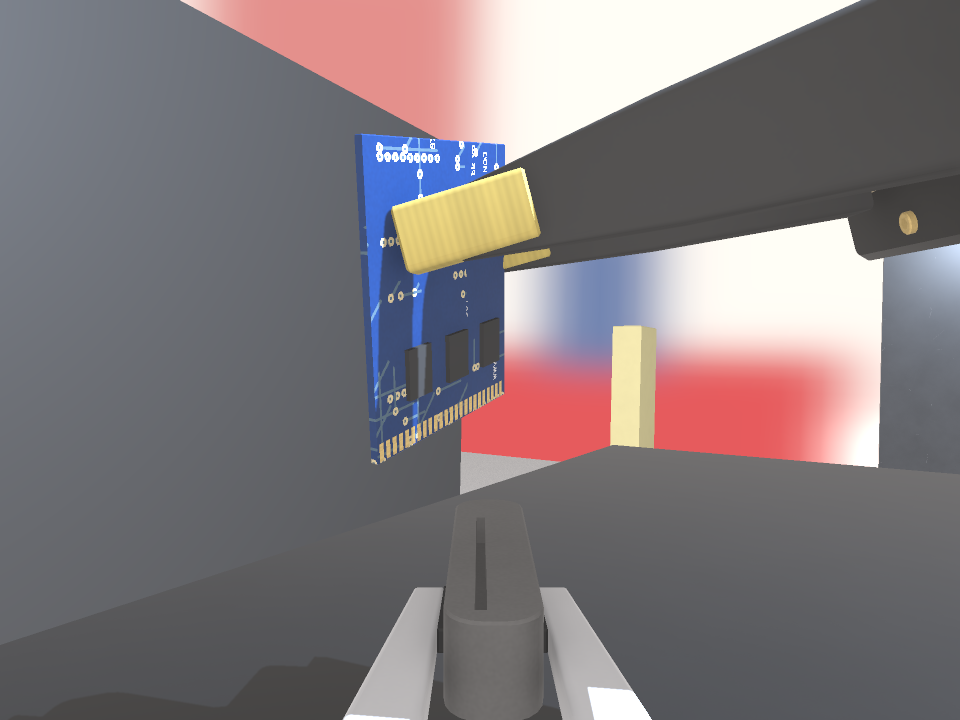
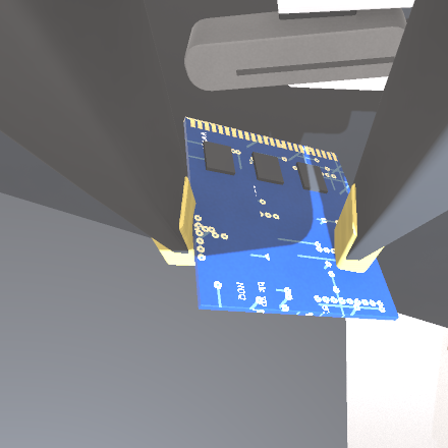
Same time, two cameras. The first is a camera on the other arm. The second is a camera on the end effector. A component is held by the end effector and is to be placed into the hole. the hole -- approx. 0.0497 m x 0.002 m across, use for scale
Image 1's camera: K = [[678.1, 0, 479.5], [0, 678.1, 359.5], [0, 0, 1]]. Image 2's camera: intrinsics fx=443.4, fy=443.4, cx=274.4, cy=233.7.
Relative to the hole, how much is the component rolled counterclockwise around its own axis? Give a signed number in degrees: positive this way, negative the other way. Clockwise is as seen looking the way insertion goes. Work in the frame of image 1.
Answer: -31

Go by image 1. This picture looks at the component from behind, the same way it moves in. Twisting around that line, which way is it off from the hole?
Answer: Clockwise.

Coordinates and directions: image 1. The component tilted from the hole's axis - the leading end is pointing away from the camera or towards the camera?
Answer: away

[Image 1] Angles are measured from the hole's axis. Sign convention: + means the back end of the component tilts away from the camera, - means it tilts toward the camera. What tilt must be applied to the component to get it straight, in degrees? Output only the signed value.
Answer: +11

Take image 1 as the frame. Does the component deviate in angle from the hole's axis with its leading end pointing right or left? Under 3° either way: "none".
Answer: none

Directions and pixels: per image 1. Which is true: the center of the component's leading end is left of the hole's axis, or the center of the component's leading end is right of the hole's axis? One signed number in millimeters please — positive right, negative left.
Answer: -7.0

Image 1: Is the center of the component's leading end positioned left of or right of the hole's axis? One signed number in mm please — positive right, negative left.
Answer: -7.0

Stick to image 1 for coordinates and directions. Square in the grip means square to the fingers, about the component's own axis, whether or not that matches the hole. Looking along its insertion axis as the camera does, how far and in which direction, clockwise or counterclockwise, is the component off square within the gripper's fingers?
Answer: It's 22° clockwise off square in the fingers.

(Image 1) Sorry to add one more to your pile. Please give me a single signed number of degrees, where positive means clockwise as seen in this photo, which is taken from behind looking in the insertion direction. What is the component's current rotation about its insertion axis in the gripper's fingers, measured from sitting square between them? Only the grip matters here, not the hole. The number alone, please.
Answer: 22

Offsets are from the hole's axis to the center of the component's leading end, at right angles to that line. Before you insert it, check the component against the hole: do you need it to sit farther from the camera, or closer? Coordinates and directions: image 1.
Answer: Closer

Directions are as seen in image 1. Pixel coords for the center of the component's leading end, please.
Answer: [446, 424]

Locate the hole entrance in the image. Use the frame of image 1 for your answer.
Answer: [480, 555]

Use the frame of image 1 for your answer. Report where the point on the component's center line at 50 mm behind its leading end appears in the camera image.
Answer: [442, 188]

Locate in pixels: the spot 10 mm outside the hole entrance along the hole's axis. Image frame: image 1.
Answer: [480, 505]

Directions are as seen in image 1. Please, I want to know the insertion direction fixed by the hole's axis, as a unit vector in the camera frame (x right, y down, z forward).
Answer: [0.00, 1.00, 0.07]

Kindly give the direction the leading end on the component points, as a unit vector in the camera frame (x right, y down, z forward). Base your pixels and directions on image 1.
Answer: [0.01, 0.97, 0.26]

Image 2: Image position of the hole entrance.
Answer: [314, 66]

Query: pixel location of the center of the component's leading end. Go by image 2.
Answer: [265, 138]

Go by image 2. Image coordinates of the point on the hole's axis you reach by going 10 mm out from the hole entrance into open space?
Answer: [315, 85]

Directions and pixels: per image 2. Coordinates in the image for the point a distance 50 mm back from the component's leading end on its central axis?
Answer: [300, 278]

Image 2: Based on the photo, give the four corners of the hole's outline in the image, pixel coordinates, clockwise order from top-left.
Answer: [236, 70], [395, 56], [394, 62], [237, 75]

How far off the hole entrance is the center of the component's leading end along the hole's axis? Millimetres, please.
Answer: 23.5 mm

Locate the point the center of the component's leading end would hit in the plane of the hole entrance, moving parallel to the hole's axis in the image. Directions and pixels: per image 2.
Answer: [268, 90]

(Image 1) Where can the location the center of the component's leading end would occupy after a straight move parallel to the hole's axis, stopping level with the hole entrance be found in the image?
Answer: [447, 530]
